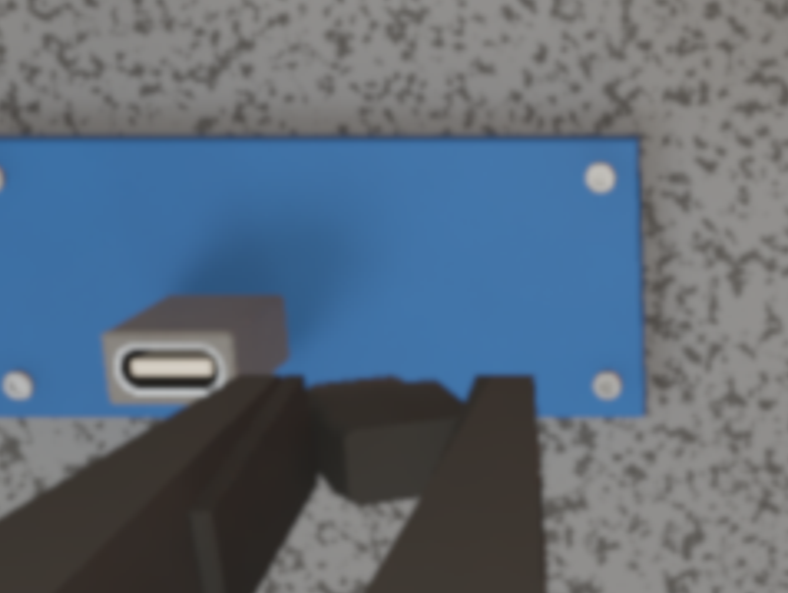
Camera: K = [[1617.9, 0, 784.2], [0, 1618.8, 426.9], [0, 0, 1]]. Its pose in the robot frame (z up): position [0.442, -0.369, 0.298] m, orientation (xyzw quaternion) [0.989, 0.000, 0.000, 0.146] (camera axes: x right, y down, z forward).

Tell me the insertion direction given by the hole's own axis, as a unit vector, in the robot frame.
[0.00, 0.00, -1.00]

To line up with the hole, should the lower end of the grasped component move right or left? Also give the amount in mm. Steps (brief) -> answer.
Tip at (354, 401), hole at (169, 369)
Gap along the axis ≈ 27.3 mm
Pushed straight in, it lands at (404, 347)
Its miss has a component of 236.9 px right
Scale that way ≈ 7.17 px/mm
Offset = 236.9 / 7.17 = 33.0 mm
Final answer: Left, 33.0 mm

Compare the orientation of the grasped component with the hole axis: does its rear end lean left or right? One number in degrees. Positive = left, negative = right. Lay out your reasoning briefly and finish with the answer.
Tip at (354, 401)
20 mm back along its center line: (393, 440)
If it were straight, that would be at (309, 450)
The difference has a component of 80.3 px right
At about 8.95 px/mm, that's 80.3 / 8.95 = 9.0 mm
Its rear end leans asin(9.0 / 20) = 27° that way, so its tip points left
Final answer: -27

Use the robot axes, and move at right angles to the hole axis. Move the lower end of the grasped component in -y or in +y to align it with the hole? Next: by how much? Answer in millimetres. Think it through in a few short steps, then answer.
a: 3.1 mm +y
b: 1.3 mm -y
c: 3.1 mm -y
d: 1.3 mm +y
Move right ≈ -33.0 mm, along [1.00, 0.00, 0.00]
Move down in the image ≈ 3.1 mm, along [0.00, -1.00, 0.00]
y: -33.0 × 0.0 + 3.1 × -1.0 = -3.1 mm
Final answer: c

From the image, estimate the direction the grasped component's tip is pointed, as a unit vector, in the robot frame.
[-0.45, -0.02, -0.89]

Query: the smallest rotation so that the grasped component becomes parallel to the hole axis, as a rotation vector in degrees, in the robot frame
[1, -27, 0]

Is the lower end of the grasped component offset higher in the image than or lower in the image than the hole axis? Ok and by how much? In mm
Higher, 3.1 mm
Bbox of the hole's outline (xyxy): [119, 347, 220, 390]
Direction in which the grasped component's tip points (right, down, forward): [-0.45, -0.24, 0.86]
